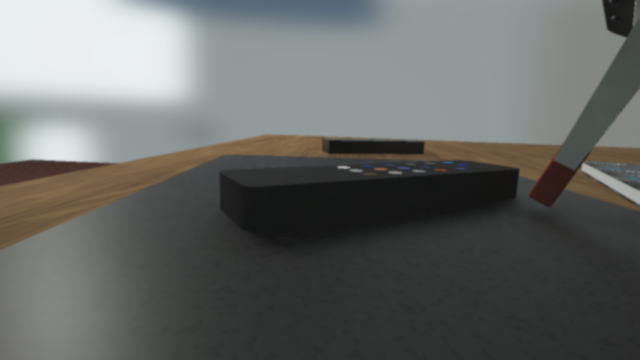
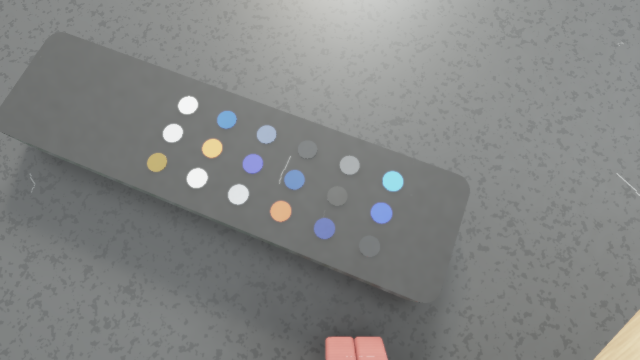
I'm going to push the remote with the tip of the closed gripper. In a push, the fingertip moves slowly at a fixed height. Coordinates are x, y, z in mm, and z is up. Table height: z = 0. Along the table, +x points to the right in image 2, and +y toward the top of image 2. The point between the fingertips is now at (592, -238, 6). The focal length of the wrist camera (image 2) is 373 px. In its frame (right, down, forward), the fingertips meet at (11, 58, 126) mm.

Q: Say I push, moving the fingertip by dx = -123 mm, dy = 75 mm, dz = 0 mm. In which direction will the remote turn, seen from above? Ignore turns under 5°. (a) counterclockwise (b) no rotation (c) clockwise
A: b
